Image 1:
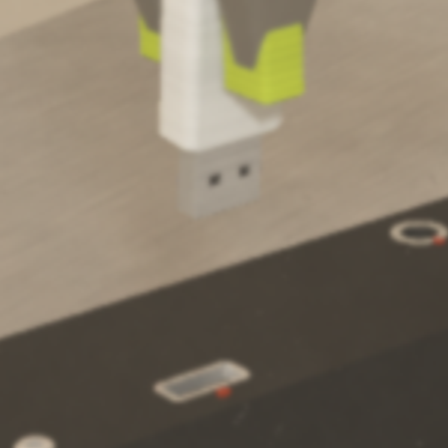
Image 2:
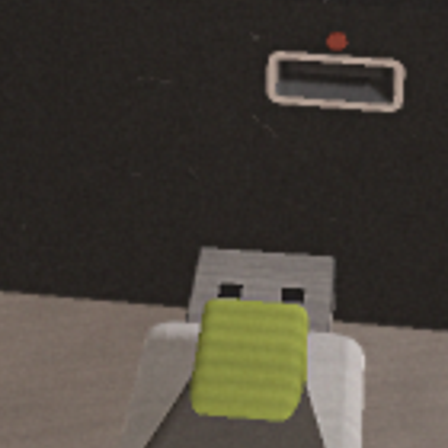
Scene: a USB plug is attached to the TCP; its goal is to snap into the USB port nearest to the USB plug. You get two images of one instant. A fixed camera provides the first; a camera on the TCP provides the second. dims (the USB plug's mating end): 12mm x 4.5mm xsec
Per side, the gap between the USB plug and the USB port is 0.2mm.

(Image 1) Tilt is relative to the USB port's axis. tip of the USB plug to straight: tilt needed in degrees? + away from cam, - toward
-5°
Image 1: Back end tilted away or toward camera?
toward
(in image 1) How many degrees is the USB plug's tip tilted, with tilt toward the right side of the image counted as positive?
-3°
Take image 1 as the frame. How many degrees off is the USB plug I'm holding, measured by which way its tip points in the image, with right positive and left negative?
-3°
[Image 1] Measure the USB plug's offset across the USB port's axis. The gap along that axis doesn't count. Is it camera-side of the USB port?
No.
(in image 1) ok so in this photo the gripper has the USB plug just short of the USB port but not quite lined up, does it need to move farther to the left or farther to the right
farther to the left
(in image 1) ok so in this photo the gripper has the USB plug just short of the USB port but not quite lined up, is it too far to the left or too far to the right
too far to the right
